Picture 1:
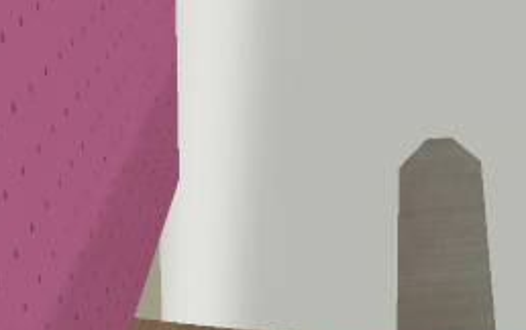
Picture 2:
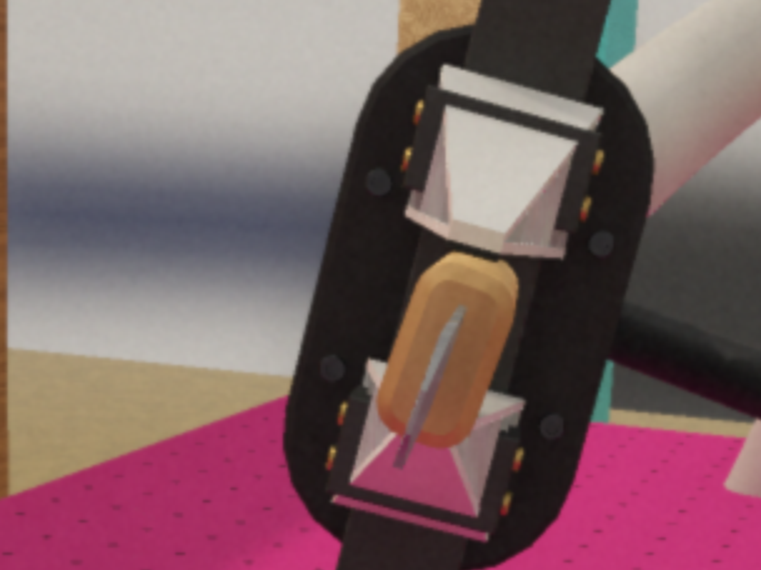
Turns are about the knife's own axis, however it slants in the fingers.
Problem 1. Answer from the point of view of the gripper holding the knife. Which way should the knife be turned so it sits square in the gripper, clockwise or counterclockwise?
clockwise
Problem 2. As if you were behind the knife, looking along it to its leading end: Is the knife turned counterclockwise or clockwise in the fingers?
counterclockwise
